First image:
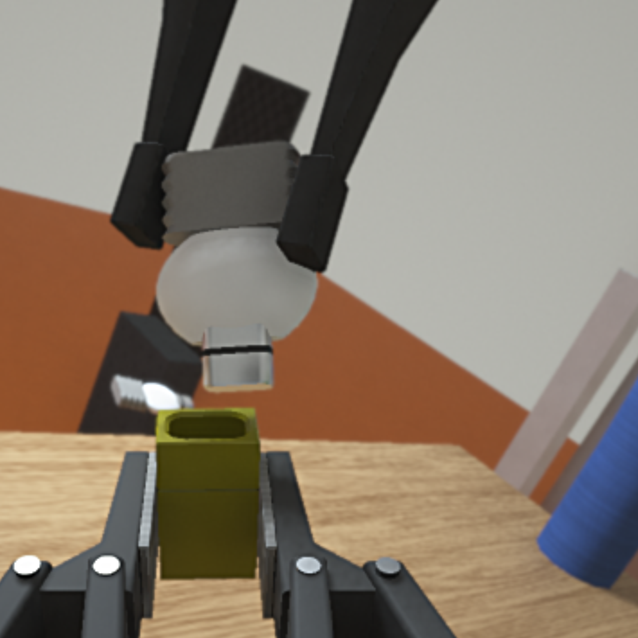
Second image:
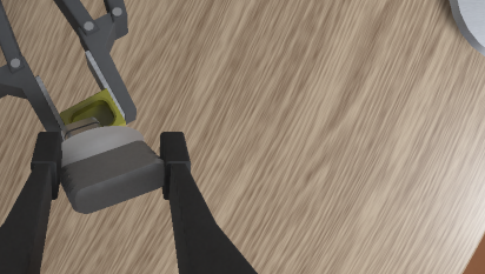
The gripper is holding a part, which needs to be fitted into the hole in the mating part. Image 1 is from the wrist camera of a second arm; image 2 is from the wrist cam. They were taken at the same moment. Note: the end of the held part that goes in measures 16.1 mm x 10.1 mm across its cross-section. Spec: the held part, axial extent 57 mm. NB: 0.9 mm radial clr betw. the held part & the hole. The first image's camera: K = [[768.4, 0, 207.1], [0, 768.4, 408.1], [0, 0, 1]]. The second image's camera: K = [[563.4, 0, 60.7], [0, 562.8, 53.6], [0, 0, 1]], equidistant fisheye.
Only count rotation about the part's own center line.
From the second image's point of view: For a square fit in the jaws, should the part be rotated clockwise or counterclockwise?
clockwise

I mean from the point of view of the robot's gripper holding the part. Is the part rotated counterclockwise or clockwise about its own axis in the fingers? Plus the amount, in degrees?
counterclockwise, 14 deg

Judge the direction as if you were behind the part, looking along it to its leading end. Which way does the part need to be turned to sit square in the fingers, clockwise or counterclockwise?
clockwise

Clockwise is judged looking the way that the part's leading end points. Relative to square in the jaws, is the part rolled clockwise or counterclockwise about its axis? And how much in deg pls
counterclockwise, 14 deg
